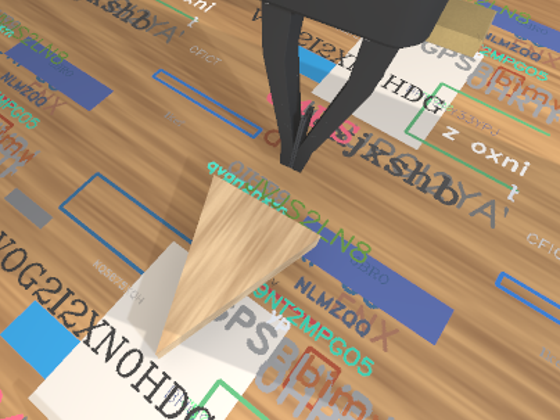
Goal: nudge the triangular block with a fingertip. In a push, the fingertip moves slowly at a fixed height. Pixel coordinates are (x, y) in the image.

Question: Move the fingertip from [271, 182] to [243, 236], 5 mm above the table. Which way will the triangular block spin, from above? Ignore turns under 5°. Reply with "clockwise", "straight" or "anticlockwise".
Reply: straight
